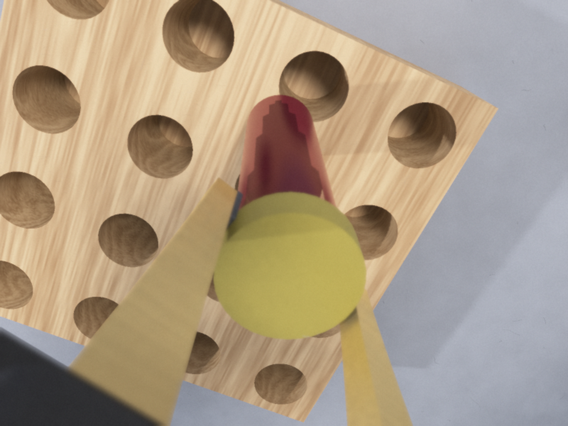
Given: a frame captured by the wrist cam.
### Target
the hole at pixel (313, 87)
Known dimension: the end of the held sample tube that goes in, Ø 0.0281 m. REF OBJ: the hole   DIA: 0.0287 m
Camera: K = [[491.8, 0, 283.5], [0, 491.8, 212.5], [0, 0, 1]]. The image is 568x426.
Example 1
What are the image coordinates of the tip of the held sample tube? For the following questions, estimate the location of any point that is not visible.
[280, 127]
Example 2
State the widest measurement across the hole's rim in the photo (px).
72 px
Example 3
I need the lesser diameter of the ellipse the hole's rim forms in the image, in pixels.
69 px
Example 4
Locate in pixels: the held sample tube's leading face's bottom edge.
[280, 155]
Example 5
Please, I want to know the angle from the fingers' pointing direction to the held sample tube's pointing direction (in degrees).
4.8 degrees
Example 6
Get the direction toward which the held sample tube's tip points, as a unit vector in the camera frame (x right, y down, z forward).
[-0.03, -0.46, 0.89]
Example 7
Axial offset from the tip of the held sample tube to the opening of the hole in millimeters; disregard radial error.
Unclear from nearly end-on: probably 0 to 17 mm. A side view would settle it.
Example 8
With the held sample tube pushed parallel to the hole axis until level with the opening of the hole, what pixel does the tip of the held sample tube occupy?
[280, 126]
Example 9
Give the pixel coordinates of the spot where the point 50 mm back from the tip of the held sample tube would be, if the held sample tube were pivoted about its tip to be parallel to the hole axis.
[273, 165]
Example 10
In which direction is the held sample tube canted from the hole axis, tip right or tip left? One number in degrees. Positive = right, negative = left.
-3.5
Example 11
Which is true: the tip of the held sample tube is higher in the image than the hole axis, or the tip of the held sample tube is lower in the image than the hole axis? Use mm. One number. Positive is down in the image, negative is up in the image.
16.4
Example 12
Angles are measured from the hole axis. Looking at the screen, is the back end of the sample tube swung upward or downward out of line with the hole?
downward
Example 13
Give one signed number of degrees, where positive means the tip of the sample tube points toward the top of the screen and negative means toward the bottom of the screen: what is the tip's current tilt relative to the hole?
3.2
